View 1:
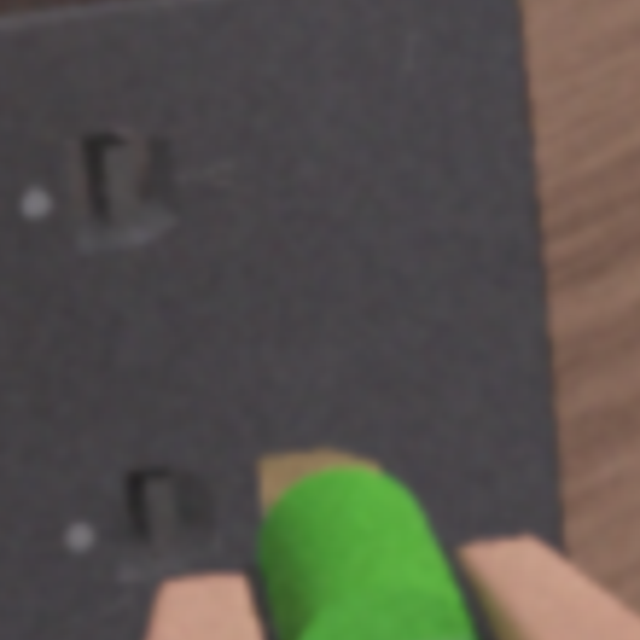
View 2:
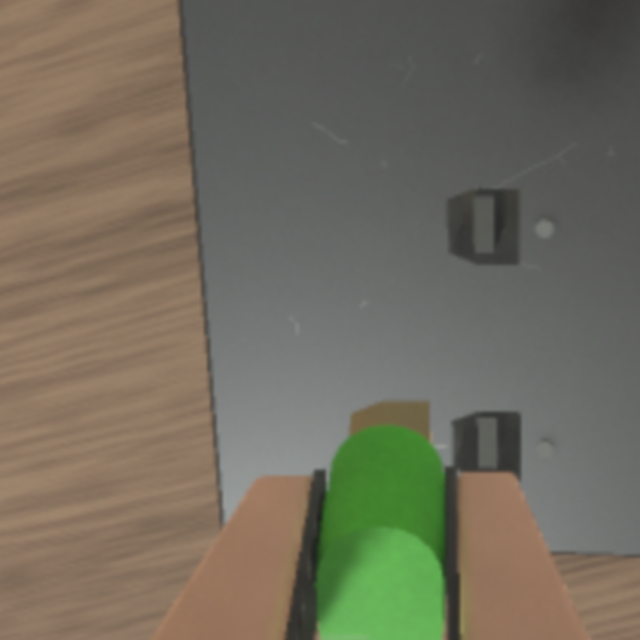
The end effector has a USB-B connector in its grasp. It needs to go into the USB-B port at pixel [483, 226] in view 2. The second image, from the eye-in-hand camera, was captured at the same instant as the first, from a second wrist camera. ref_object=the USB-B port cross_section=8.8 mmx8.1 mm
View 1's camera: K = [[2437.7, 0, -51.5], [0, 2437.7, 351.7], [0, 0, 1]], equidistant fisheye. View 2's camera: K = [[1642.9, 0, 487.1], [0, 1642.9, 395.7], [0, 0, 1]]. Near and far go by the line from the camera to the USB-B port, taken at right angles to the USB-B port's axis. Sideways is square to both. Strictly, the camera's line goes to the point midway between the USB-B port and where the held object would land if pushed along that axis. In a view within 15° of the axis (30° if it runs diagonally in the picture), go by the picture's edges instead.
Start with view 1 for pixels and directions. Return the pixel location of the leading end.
[321, 511]
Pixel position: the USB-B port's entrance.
[164, 521]
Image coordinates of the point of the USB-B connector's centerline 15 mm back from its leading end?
[349, 591]
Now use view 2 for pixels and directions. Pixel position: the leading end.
[391, 439]
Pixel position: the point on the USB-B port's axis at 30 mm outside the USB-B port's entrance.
[446, 314]
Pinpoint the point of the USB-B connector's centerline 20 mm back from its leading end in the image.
[385, 534]
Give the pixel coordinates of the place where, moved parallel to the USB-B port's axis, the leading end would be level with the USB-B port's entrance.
[443, 317]
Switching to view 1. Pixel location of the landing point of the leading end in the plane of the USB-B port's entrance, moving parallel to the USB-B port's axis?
[208, 379]
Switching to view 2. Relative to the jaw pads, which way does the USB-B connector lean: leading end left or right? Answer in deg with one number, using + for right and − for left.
0
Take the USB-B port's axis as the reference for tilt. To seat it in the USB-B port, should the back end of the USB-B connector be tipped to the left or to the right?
left
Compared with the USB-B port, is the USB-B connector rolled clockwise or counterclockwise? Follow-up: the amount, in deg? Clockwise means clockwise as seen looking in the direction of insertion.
0°
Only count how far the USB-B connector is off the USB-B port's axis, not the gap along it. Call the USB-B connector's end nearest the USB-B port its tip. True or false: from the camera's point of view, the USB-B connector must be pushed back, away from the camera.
False
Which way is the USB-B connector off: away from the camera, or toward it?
away
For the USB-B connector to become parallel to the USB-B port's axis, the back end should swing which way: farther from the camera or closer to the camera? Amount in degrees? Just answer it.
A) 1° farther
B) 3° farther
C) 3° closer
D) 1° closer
B
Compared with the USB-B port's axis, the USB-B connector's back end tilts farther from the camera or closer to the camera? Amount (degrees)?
3° closer
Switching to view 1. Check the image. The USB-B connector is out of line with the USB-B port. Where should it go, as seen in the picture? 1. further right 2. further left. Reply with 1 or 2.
2
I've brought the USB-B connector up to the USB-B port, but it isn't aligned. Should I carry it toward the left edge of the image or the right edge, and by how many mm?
The left edge, 3.2 mm
